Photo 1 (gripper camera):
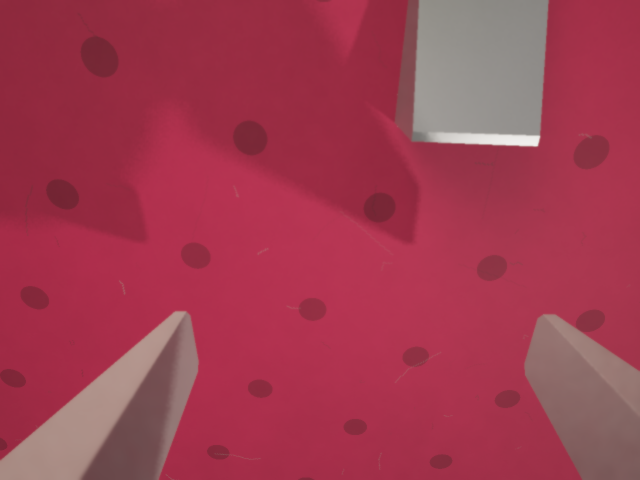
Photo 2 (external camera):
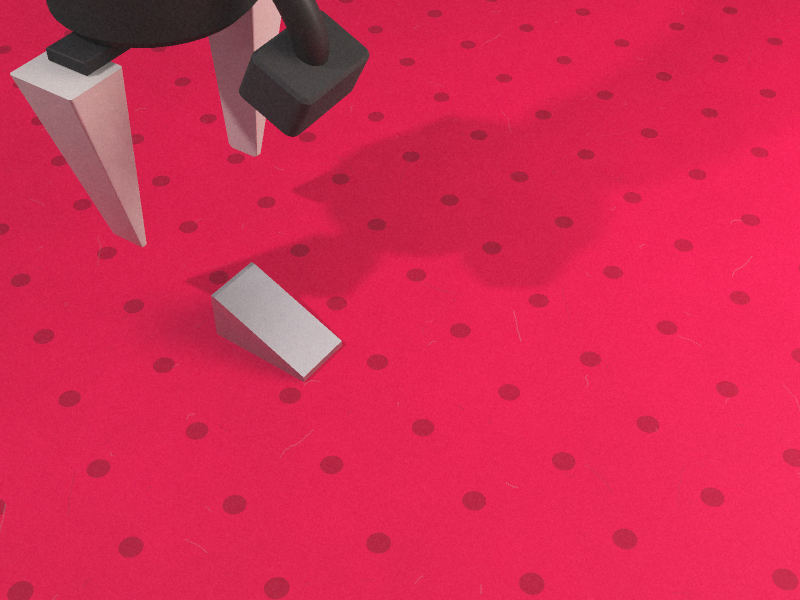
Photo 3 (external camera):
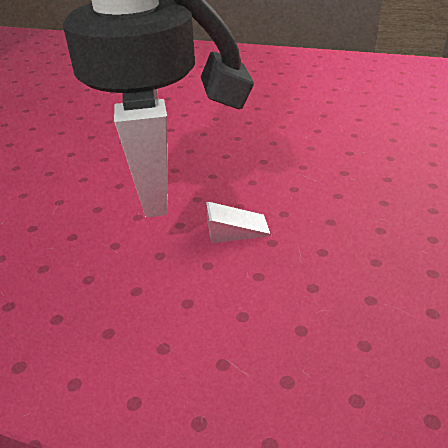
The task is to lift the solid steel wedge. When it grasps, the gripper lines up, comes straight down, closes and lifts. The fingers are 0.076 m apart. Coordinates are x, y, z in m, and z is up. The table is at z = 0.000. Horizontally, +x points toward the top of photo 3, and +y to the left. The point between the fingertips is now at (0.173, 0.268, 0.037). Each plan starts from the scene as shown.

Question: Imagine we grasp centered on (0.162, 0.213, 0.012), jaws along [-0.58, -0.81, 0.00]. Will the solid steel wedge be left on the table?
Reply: Yes

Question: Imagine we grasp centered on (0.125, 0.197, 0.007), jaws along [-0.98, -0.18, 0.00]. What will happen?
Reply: A finger hits the solid steel wedge on the way in.

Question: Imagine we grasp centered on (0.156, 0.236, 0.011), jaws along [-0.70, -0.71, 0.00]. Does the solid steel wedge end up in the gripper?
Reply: No.
